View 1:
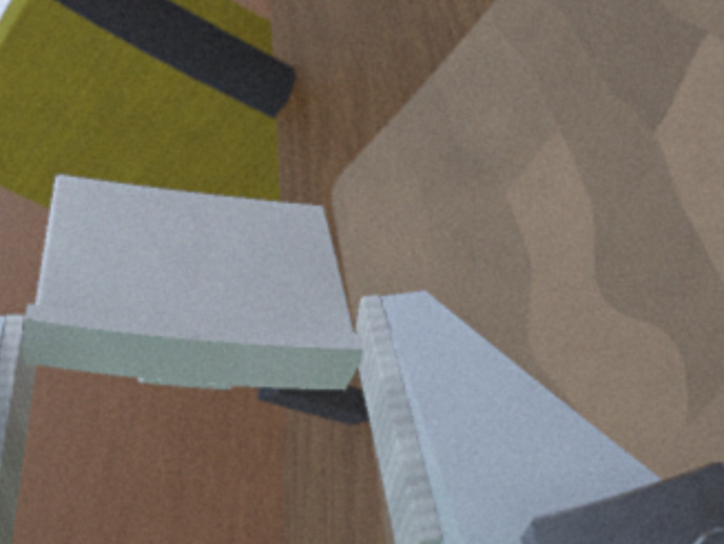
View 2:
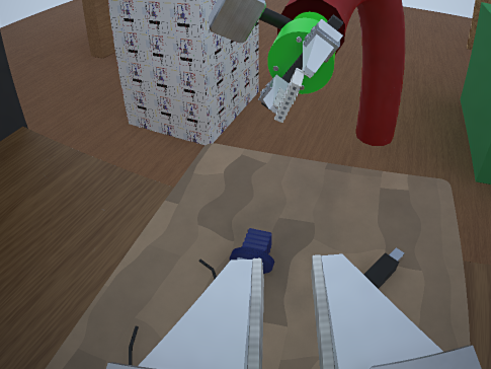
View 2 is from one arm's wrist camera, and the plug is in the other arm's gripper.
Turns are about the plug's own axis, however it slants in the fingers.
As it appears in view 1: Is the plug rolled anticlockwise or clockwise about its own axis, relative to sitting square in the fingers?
clockwise
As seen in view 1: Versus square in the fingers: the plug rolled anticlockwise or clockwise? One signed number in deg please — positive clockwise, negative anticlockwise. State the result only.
13
